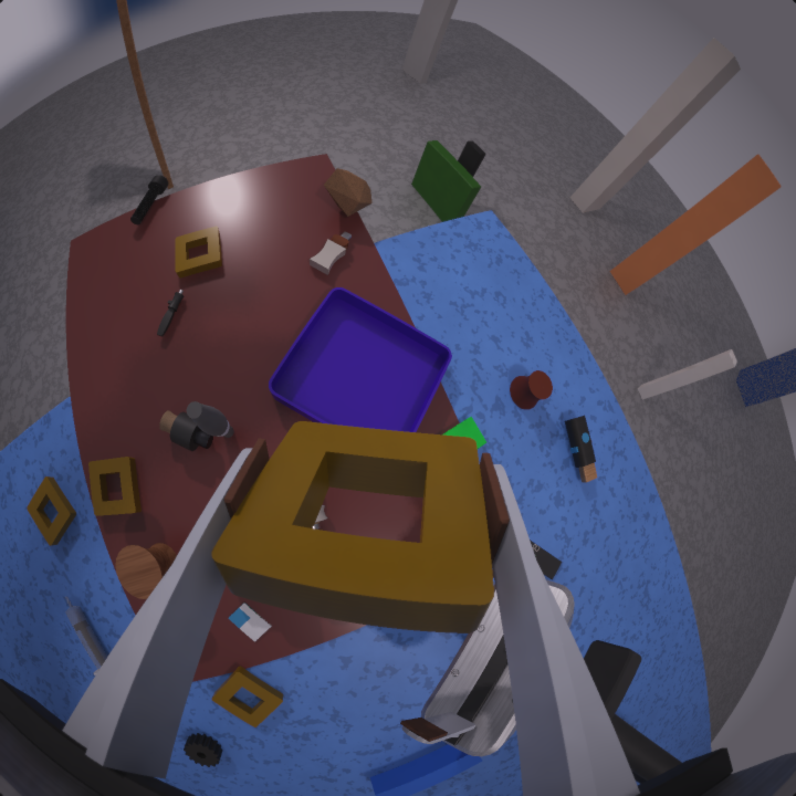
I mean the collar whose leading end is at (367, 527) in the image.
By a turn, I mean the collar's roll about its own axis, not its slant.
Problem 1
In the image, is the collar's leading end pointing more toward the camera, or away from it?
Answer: Away

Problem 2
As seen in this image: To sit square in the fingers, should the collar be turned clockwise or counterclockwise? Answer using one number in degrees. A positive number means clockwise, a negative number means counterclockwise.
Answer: -5

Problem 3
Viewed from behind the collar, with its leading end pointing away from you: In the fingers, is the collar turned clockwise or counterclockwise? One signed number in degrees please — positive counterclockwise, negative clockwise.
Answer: -5

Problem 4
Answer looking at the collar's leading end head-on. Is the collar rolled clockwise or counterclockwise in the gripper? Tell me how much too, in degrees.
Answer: Counterclockwise, 5°

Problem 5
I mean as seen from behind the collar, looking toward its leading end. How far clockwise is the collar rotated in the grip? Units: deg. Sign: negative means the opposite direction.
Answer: 5
